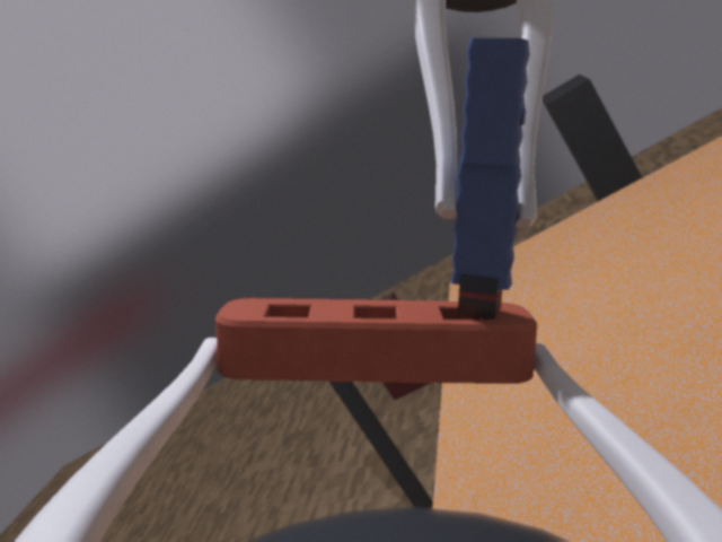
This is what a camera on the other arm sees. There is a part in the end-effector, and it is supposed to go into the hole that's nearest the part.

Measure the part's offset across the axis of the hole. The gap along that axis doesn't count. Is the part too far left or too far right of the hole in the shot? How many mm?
Right, 4.3 mm
